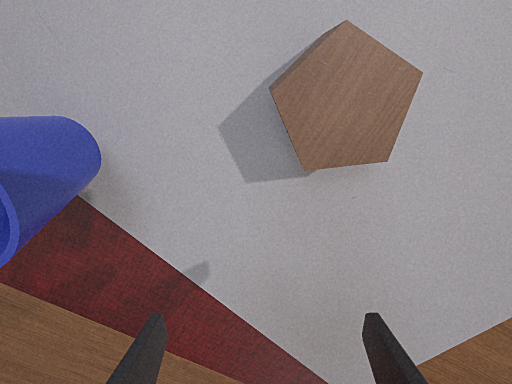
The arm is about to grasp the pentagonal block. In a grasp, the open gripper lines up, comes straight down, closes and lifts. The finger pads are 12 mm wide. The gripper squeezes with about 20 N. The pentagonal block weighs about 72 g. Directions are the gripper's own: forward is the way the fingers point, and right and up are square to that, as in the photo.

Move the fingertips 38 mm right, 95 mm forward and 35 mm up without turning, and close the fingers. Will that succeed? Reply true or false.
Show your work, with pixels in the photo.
Open fingertips: (270, 147) and (380, 145)
Their height above the table: 10 mm
Way in: clear.
The fingers overlap it by 34 mm from their tips.
Width at the pads: 48 mm
Once gripped, the pads press on it about 20° from head-on.
Weight: about 72 g
Center of mass: (333, 102), 26 mm horizontally from the middle of where it's gripped
The pads can hold that.
Answer: true
